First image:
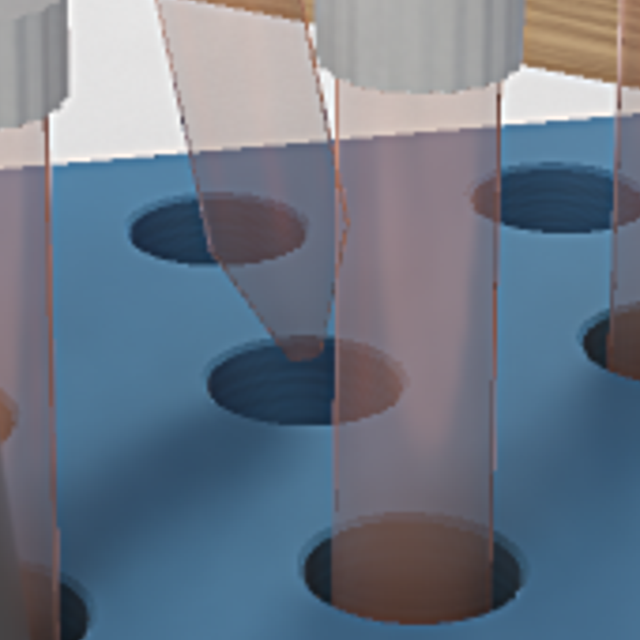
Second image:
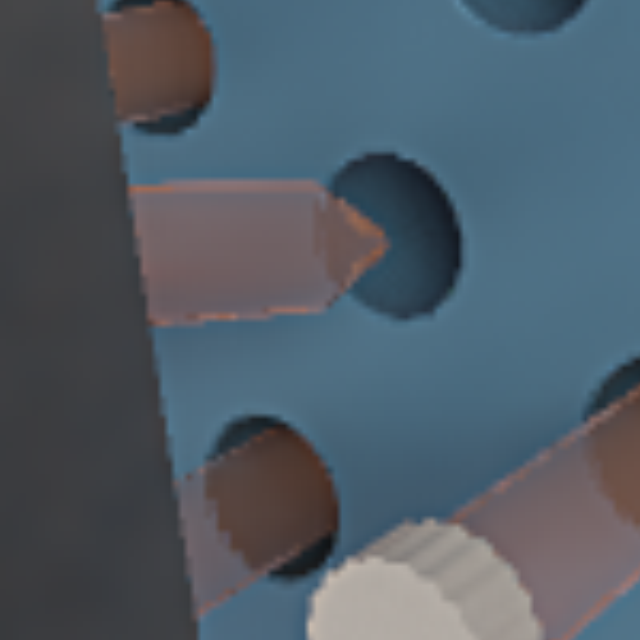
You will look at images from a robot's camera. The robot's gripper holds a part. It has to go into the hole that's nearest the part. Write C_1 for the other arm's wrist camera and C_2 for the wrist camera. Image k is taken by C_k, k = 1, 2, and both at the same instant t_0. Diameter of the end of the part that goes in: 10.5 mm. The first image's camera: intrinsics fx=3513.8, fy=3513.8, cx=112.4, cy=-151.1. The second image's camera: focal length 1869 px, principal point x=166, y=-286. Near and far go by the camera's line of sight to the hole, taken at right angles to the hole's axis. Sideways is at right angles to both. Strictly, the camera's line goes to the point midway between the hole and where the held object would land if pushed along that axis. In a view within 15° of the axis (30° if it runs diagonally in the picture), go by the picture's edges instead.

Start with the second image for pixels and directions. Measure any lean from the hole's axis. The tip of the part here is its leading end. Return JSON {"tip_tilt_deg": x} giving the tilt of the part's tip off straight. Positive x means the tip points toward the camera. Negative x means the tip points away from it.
{"tip_tilt_deg": 2}
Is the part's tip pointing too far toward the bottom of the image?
Yes
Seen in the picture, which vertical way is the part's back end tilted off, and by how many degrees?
Up, 12°
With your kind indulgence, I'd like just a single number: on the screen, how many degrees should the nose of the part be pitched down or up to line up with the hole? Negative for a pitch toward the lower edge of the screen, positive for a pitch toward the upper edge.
+12°
